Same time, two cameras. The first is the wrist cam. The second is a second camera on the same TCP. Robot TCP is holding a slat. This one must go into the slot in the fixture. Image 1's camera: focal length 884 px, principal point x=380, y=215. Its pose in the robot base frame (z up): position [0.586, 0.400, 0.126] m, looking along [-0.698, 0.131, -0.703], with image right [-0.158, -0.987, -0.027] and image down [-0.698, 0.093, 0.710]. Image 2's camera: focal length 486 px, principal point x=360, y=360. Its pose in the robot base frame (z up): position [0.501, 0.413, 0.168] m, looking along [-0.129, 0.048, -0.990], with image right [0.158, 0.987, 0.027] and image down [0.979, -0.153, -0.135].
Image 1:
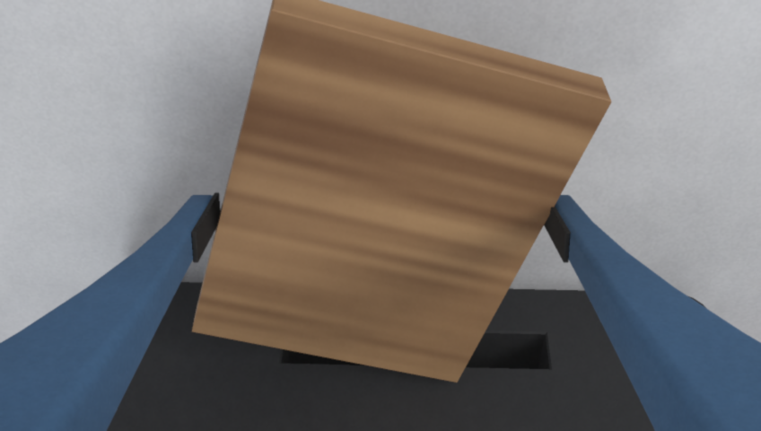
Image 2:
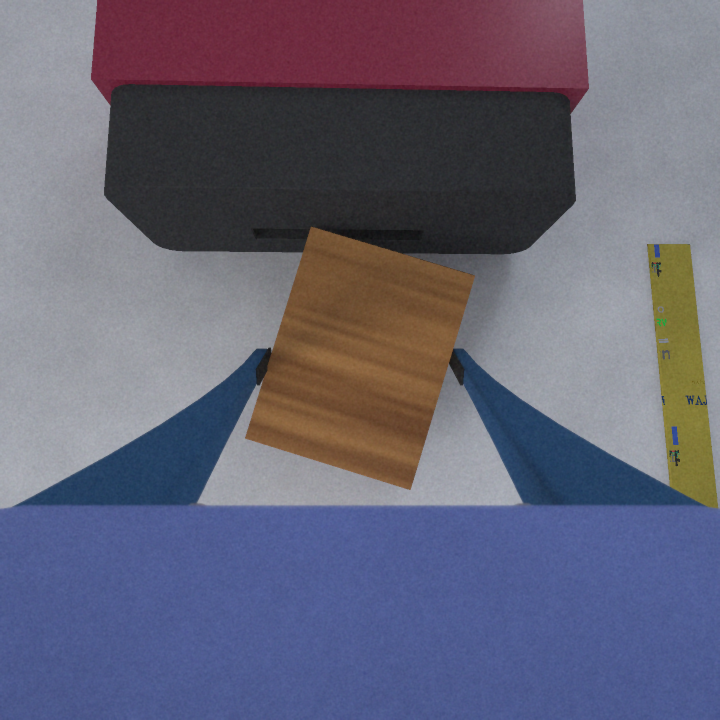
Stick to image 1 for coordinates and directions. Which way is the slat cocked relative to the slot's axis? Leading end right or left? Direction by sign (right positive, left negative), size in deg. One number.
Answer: -17
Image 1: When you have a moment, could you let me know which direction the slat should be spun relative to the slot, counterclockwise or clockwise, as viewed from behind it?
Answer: Clockwise
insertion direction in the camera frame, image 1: [0.00, 0.70, 0.71]
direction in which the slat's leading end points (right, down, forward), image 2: [0.29, -0.96, 0.03]
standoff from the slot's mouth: 8.0 mm
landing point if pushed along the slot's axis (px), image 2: x=392, y=228
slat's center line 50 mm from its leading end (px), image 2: x=344, y=408
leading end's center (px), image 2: x=392, y=253
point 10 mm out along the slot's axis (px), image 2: x=338, y=265
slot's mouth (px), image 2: x=338, y=235
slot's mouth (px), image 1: x=415, y=347
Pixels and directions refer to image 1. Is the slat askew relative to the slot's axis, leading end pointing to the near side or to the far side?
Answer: near side
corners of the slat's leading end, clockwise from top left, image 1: x=196, y=305, x=453, y=356, x=456, y=383, x=191, y=332
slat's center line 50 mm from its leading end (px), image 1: x=410, y=139
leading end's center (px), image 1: x=328, y=345
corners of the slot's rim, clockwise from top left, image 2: x=252, y=228, x=423, y=230, x=419, y=241, x=257, y=239
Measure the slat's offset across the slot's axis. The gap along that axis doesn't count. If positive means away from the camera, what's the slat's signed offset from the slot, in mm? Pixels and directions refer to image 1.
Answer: -5.1 mm
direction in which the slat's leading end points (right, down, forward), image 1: [-0.29, 0.74, 0.60]
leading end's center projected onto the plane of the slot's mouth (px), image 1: x=330, y=369
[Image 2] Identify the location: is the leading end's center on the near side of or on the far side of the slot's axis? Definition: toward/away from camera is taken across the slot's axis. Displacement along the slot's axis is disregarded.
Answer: near side
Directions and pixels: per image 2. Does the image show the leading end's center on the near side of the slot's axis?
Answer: yes
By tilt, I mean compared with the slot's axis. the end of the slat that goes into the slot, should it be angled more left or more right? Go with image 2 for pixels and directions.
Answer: left
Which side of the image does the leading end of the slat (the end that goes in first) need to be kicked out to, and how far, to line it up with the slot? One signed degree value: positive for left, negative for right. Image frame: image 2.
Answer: 17°
